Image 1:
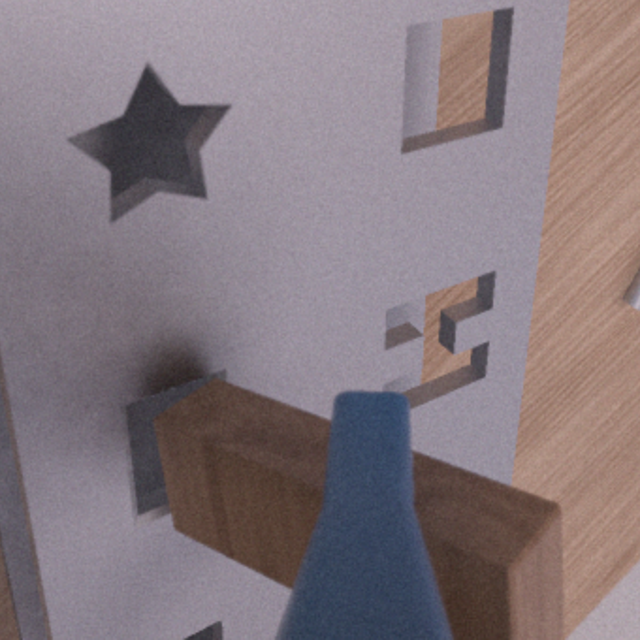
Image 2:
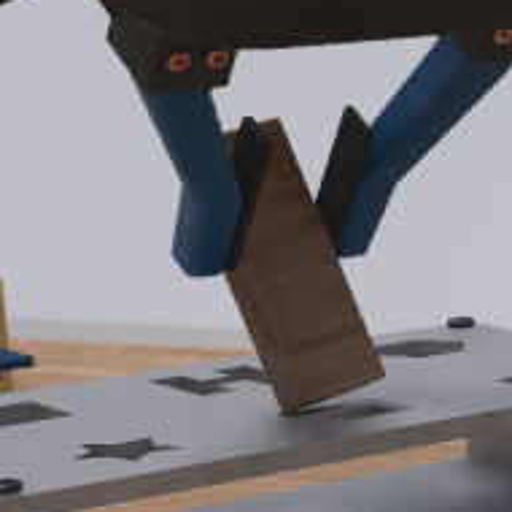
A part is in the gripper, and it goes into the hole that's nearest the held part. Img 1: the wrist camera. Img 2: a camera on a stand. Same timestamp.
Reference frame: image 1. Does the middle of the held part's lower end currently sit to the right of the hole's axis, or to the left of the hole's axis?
right
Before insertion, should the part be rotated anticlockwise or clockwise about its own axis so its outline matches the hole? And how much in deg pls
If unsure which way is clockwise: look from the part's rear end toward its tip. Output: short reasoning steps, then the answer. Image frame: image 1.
Across its tip, its midline runs from (164, 472) to (219, 432)
Matched to the hole, that would run from (164, 472) to (219, 432)
So it's rolled about 0°
Answer: 0°
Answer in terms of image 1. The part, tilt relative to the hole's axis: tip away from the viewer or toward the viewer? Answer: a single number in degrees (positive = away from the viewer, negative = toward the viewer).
1
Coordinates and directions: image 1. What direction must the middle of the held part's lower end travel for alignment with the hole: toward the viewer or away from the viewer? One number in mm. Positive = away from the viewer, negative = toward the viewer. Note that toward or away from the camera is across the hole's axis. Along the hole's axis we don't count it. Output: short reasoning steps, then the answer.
Image 1: tip at (192, 452), hole at (180, 449)
Image 2: tip at (335, 396), hole at (345, 411)
Let g be the gap along the axis, d the offset away from image 1's camera, and s the offset to the right in image 1
s ≈ 1.2 mm
In image 1 it looks 1.4 mm out along the axis: 0.71 g + 0.7 d = 1.4
In image 2 it looks 3.3 mm out along the axis: 0.98 g + 0.16 d + 0.12 s = 3.3
Solving: g = 3.5 mm, d = -1.5 mm
Answer: 1.5
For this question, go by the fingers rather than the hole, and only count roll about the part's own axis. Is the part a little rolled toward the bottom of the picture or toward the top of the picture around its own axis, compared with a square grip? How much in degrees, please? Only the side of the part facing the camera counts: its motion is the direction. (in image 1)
2° up
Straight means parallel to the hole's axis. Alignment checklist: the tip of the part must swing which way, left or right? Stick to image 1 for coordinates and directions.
right
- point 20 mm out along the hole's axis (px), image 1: (240, 536)
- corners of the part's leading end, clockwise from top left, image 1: (153, 418), (210, 381), (227, 482), (173, 523)
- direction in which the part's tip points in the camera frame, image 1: [-0.81, -0.14, 0.57]
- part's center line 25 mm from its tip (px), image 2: (288, 283)
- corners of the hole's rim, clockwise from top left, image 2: (282, 414), (371, 399), (408, 408), (319, 424)
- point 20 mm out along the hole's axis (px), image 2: (338, 316)
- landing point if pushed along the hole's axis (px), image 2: (336, 412)
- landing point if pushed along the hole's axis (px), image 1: (182, 438)
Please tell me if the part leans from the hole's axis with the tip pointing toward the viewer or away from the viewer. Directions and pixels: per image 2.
toward
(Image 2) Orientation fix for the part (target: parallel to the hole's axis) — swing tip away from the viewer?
yes
